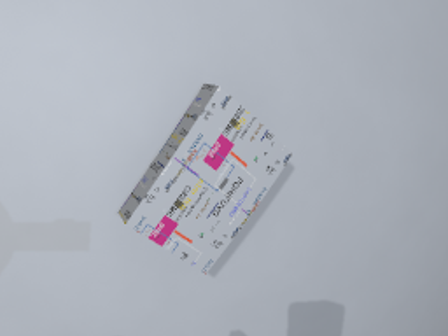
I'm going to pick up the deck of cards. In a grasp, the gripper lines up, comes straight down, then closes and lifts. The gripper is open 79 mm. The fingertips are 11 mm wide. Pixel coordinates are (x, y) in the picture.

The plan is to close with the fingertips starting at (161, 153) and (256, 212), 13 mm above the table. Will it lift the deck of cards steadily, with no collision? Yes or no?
Yes
